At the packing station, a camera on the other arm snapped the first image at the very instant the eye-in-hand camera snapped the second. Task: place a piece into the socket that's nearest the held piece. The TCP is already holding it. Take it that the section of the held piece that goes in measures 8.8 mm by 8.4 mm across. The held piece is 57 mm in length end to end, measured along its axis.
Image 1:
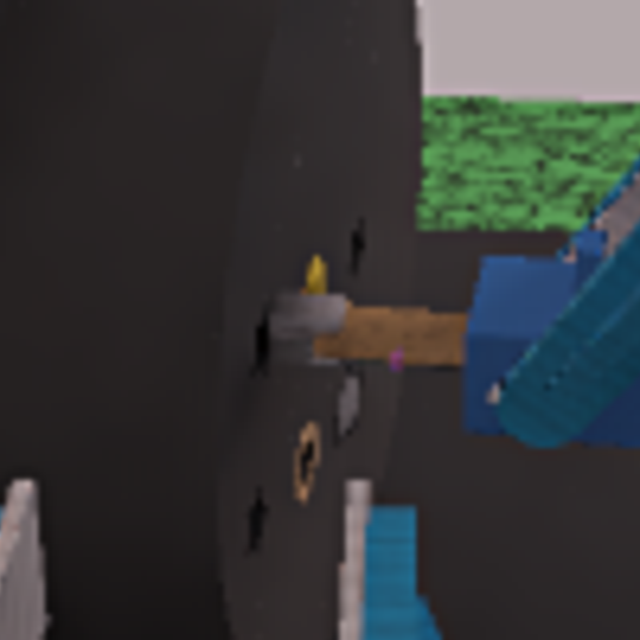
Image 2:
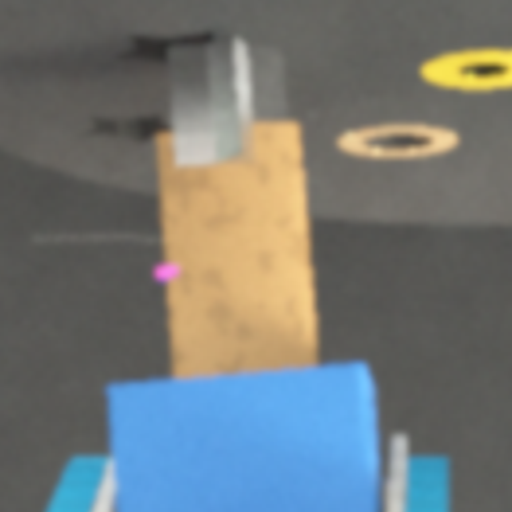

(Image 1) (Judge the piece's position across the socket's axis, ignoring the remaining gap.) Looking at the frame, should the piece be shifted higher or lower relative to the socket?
Lower

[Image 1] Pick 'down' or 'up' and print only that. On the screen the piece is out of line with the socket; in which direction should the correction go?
down

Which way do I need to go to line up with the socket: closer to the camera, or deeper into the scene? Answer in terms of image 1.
Closer to the camera.

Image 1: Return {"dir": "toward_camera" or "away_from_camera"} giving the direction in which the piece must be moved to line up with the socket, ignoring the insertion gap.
{"dir": "toward_camera"}

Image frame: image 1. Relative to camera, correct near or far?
Near

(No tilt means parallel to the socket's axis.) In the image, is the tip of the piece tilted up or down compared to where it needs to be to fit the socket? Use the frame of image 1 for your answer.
down

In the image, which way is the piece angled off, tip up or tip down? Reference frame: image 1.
Tip down

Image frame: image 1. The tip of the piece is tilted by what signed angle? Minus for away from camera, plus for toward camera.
+3°

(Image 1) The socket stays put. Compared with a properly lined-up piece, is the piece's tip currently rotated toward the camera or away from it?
The tip is rotated 3° toward the camera.
